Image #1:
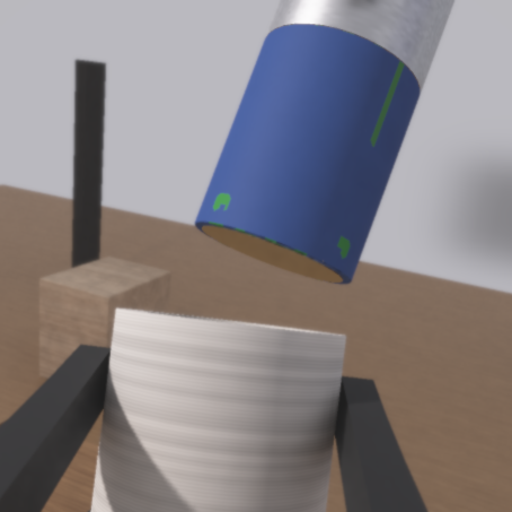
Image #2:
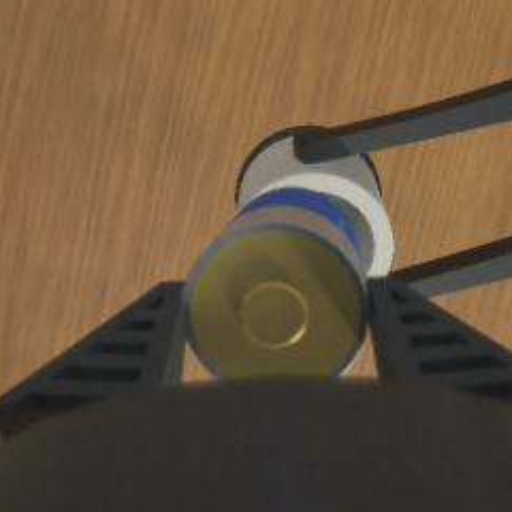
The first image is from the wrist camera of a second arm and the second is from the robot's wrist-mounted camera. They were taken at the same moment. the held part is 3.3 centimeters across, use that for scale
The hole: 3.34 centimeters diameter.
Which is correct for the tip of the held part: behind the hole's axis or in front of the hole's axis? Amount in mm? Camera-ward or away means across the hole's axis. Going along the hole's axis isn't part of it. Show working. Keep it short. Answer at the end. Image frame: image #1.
Image #1: tip at (271, 255), hole at (231, 321)
Image #2: tip at (292, 251), hole at (312, 249)
Let g be the gap along the axis, d the offset away from image #1's camera, and s the offset to the right in image #1
s ≈ 6.2 mm
In image #1 it looks 13.9 mm out along the axis: 1.0 g + 0.01 d = 13.9
In image #2 it looks -5.1 mm across the axis (right is positive): -1.0 d - 0.04 s = -5.1
Solving: g = 13.9 mm, d = 4.9 mm
So: 4.9 mm behind
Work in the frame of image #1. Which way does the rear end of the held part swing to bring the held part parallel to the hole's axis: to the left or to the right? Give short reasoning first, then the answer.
Tip at (271, 255)
50 mm back along its center line: (358, 24)
If it were straight, that would be at (301, 6)
The difference has a component of 59.3 px to the right
At about 4.98 px/mm, that's 59.3 / 4.98 = 11.9 mm
Its rear end leans asin(11.9 / 50) = 14° that way, so its tip points to the left
So: left
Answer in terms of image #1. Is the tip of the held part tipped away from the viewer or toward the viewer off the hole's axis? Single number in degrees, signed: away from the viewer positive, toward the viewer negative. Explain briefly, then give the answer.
If it were straight, the held part would be seen about 96° from end-on
It's seen about 98° from end-on
Its rear end leans 98 - 96 = 2° away from the viewer, so its tip points toward the viewer
So: -2
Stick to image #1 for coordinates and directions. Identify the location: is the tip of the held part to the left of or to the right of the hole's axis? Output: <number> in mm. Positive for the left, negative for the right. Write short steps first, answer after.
Tip at (271, 255), hole at (231, 321)
Gap along the axis ≈ 13.9 mm
Pushed straight in, it lands at (263, 325)
Its miss has a component of 31.8 px to the right
Scale that way ≈ 5.16 px/mm
Offset = 31.8 / 5.16 = 6.2 mm
So: -6.2
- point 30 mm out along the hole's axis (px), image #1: (250, 165)
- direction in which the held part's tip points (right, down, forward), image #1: [-0.35, 0.93, -0.05]
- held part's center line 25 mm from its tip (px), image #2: (286, 272)
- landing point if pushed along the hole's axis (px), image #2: (292, 230)
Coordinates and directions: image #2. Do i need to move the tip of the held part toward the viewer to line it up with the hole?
no
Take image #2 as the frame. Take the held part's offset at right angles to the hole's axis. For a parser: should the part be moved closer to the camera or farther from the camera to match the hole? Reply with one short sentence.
It should be moved farther from the camera.
